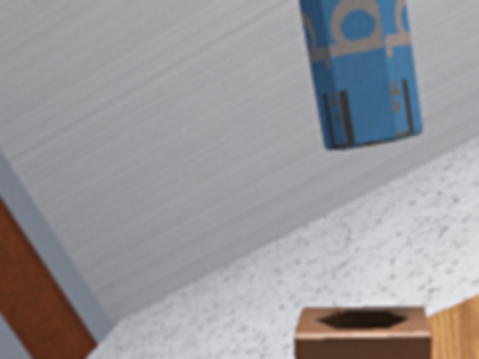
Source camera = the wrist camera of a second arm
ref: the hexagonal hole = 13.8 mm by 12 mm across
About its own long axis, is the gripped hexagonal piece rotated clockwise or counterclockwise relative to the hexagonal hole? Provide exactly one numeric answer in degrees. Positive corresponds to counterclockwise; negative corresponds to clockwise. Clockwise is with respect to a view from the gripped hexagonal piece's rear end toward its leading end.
-3
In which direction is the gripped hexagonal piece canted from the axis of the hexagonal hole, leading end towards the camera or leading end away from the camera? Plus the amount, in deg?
0 deg
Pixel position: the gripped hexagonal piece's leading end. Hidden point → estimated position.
(374, 143)
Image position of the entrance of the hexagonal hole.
(362, 319)
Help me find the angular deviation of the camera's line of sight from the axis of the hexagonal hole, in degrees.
76 deg
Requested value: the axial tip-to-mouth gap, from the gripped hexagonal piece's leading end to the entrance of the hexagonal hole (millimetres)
24.2 mm
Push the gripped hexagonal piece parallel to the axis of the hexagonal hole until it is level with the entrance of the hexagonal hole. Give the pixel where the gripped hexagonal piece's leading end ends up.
(376, 320)
